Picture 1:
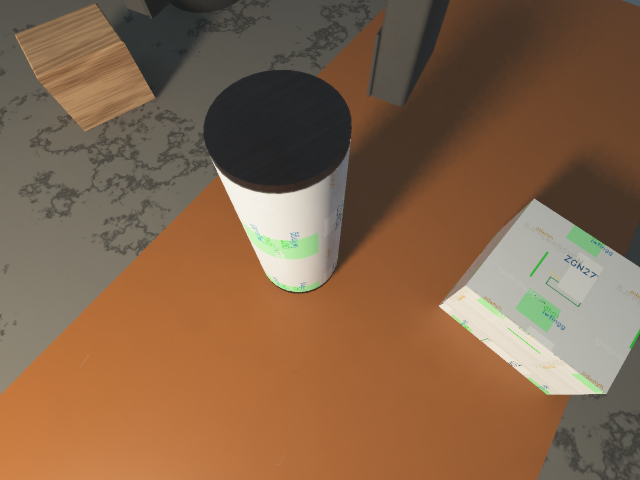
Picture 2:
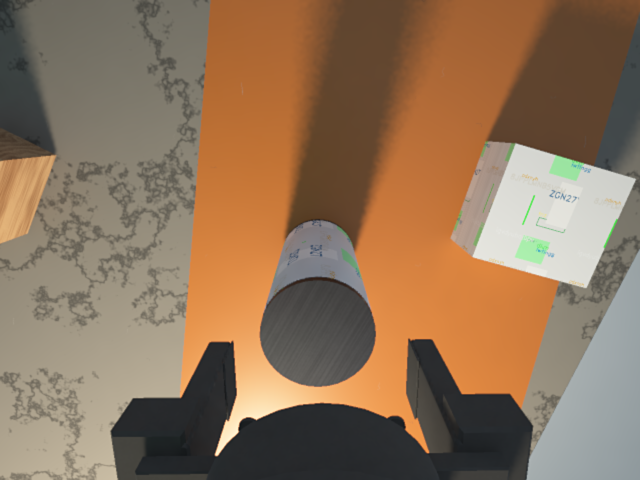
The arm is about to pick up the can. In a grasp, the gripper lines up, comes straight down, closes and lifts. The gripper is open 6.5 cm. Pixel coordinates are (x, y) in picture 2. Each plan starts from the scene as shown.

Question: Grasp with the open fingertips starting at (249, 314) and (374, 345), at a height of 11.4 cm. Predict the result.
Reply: It's held firmly, and lifts cleanly.

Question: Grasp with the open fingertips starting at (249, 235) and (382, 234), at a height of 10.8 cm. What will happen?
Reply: The fingers miss it, and close on air.

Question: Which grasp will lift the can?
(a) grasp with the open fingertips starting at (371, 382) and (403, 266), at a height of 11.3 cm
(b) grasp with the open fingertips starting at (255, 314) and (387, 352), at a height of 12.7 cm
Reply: (b)

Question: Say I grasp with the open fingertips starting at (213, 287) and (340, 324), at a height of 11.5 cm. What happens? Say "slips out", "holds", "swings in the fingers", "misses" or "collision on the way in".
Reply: collision on the way in

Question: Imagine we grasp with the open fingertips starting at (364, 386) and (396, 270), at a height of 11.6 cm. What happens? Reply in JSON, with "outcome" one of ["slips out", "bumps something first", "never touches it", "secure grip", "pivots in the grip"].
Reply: {"outcome": "slips out"}

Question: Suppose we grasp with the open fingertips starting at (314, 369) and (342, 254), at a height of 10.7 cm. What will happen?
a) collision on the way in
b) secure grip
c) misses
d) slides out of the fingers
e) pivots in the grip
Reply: b

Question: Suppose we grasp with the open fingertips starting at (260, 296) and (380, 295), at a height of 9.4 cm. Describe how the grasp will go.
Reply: It's held firmly, and lifts cleanly.

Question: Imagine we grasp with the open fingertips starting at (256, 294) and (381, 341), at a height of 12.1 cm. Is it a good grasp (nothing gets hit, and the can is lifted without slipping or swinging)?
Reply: Yes

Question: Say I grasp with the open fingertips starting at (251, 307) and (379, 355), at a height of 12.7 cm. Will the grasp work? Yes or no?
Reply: Yes
